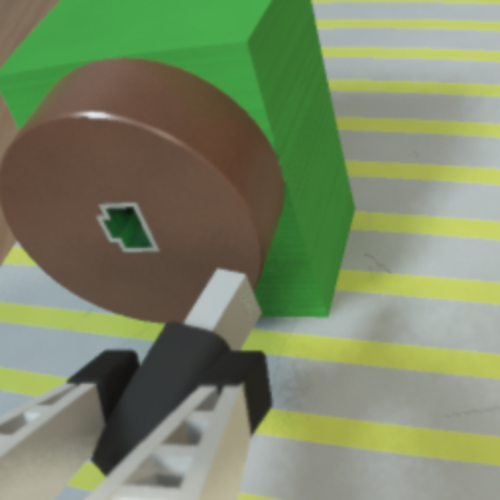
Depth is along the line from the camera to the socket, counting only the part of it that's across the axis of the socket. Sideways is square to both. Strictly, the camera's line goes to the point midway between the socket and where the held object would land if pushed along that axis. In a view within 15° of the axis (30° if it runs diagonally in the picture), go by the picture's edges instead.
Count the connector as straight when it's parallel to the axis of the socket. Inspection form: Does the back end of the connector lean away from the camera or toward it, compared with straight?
The back end leans 8° away from the camera.

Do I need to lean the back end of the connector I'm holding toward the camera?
Yes.

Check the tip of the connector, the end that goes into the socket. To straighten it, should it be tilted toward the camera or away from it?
Away from it

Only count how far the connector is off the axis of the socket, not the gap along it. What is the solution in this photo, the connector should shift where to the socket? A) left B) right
A

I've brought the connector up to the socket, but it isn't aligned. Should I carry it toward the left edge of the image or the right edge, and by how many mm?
The left edge, 26.9 mm

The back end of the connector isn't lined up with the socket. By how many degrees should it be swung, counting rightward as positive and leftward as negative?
+11°
